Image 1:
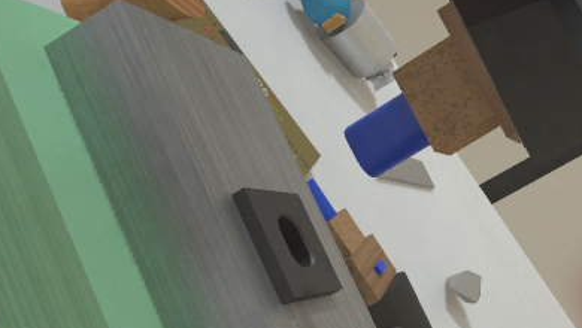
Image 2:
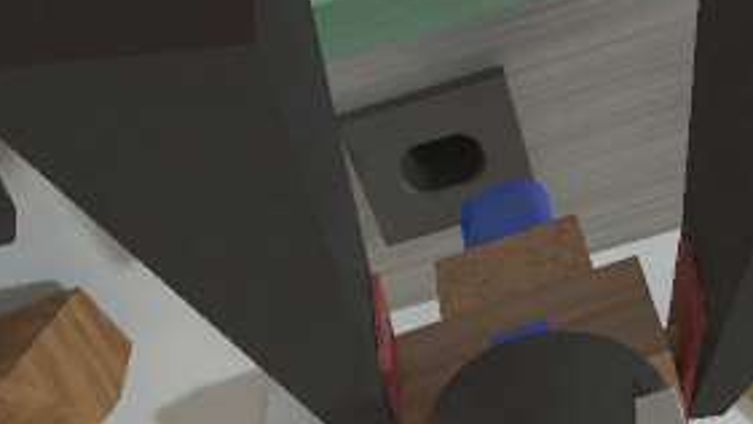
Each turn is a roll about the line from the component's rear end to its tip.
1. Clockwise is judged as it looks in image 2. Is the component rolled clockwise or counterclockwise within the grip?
Counterclockwise
